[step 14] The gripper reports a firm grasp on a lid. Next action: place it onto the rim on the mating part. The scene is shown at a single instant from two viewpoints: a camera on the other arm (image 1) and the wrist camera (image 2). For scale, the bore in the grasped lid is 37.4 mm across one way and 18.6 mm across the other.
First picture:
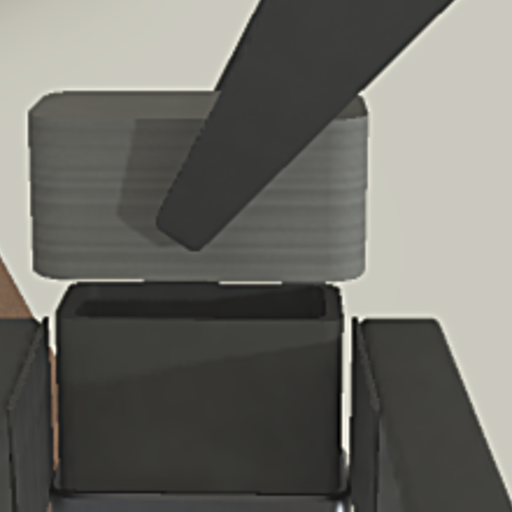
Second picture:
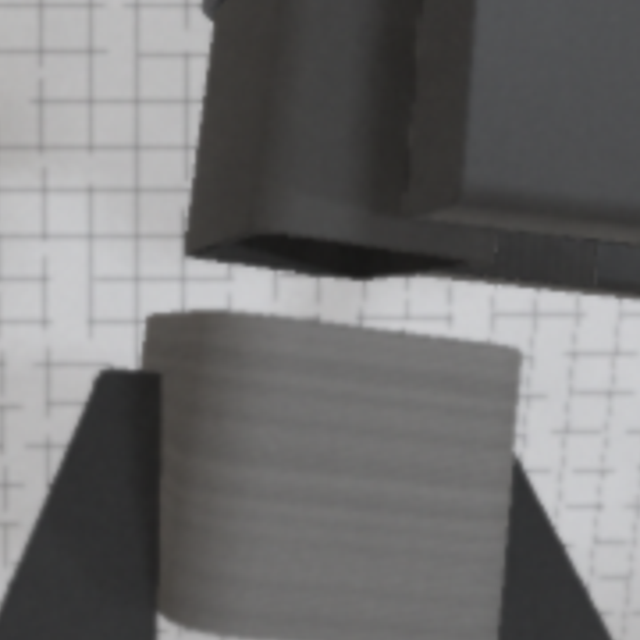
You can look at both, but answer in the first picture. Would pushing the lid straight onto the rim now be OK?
Yes. It's lined up and straight, so slide it straight on.
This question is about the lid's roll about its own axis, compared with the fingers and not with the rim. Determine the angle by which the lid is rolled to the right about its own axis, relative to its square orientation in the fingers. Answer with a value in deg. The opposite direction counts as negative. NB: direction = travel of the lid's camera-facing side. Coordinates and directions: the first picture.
0
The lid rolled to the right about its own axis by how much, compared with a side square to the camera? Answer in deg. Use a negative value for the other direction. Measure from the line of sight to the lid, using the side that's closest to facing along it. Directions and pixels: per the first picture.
-3
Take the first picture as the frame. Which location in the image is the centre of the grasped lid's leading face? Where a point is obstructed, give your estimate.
(201, 258)
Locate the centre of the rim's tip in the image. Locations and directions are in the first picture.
(201, 300)
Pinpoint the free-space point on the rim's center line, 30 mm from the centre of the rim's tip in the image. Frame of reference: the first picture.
(200, 71)
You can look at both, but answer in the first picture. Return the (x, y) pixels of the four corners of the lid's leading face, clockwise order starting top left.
(53, 235), (358, 238), (367, 283), (26, 280)
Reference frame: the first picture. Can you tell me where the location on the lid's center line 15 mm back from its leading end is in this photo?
(200, 144)
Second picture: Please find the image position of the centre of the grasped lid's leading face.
(309, 329)
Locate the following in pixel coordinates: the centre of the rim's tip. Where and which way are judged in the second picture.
(317, 259)
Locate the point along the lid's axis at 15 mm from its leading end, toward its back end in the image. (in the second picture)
(287, 517)
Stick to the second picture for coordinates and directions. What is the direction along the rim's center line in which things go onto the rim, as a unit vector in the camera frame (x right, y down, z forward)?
[0.12, -0.98, 0.16]
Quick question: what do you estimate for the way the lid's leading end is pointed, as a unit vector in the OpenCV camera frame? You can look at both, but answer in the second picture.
[0.12, -0.98, 0.16]
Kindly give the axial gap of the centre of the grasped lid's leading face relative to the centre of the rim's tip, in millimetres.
5.7
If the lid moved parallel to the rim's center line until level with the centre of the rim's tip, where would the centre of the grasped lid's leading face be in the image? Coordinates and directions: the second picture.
(317, 259)
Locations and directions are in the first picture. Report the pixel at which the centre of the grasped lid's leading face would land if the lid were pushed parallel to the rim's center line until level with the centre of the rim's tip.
(201, 300)
